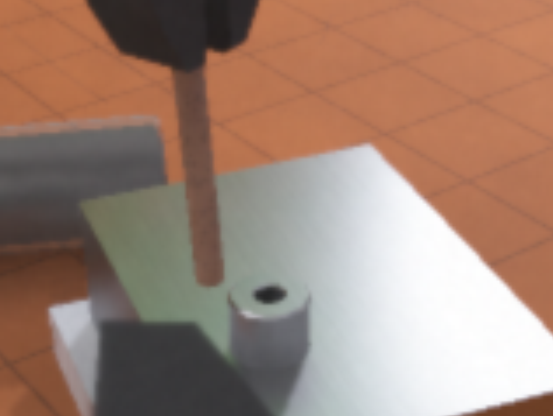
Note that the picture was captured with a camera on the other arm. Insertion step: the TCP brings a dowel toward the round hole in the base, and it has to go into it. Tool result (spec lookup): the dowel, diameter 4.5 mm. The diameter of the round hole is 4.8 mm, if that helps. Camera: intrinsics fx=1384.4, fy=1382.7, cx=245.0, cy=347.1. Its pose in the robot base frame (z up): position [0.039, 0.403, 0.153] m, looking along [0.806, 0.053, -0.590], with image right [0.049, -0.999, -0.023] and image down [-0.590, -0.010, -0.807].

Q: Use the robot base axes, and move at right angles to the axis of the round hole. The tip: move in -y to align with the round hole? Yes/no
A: Yes

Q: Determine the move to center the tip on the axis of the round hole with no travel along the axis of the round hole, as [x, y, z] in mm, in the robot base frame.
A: [2.5, -8.8, 0.0]

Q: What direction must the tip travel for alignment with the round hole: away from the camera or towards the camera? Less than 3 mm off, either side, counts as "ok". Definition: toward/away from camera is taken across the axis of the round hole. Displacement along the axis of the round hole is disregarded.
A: ok

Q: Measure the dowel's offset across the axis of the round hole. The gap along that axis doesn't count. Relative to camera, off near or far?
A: Near

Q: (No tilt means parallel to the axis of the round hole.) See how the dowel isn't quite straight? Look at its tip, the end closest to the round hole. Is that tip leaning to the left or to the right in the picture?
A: Right

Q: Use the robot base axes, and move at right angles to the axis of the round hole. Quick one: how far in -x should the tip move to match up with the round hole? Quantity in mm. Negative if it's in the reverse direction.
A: -3

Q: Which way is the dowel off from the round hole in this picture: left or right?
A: left

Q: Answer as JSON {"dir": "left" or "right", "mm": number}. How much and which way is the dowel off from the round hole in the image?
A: {"dir": "left", "mm": 9}

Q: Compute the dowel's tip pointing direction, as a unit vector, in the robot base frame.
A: [0.01, -0.05, -1.00]

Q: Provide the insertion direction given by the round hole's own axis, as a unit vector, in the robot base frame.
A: [0.00, 0.00, -1.00]

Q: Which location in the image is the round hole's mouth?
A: (269, 293)

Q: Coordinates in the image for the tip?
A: (210, 280)

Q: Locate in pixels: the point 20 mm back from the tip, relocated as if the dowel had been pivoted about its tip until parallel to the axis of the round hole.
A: (205, 163)

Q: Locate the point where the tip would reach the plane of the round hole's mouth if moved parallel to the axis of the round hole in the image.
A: (211, 302)

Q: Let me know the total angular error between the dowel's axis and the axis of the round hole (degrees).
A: 3
